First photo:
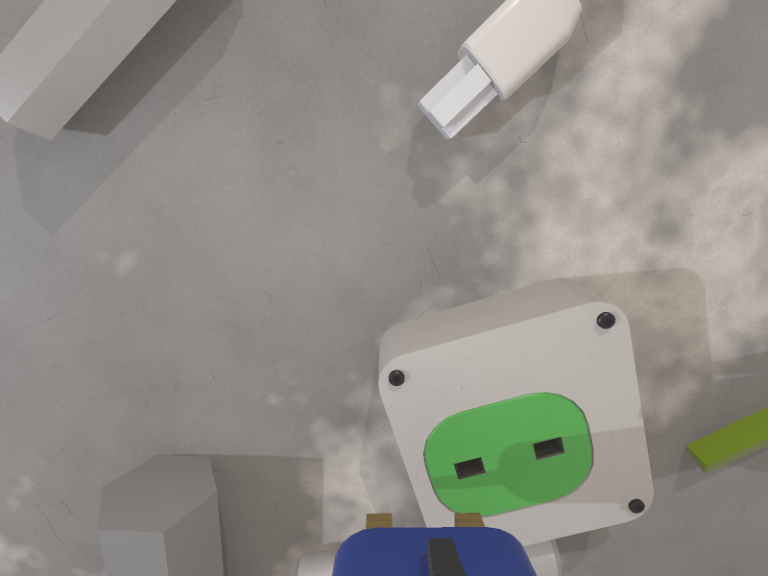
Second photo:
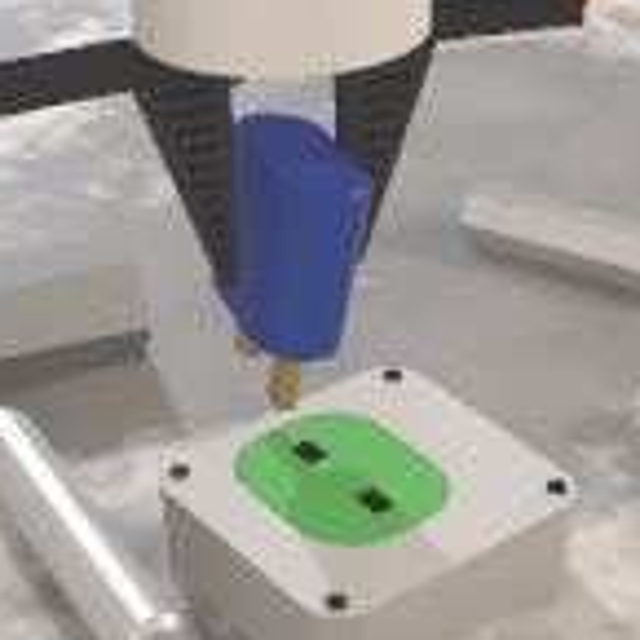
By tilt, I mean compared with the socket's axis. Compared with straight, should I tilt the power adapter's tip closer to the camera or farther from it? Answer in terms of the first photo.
Closer to the camera.
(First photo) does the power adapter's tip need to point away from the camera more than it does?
no
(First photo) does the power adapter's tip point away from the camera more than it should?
yes
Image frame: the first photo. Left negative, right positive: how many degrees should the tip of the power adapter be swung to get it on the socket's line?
3°
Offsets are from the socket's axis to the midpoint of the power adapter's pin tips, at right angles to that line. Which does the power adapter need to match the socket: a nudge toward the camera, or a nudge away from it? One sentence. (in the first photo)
It needs a nudge toward the camera.
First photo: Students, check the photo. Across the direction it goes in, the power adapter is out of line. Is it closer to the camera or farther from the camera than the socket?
Farther
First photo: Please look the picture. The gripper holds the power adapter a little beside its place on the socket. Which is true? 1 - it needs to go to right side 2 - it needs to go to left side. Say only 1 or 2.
1
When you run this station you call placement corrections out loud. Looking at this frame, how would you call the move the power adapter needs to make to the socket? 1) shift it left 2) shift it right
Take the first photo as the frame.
2
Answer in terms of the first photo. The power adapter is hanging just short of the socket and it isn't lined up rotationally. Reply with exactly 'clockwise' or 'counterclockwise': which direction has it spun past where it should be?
clockwise
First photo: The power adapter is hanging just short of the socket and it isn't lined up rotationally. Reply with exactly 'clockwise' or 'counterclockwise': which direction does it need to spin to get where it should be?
counterclockwise
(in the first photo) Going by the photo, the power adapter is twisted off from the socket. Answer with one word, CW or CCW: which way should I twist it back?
CCW
